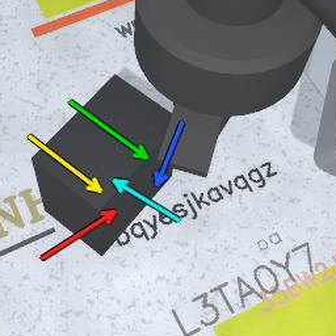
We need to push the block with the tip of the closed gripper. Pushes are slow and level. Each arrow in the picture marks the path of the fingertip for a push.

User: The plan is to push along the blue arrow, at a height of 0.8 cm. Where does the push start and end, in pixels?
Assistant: From (181, 123) to (157, 184)

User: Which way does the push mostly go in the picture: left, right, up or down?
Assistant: down

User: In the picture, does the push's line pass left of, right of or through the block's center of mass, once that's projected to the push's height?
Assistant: Right of it

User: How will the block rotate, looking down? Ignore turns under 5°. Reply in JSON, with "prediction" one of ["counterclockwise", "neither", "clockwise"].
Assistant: {"prediction": "clockwise"}
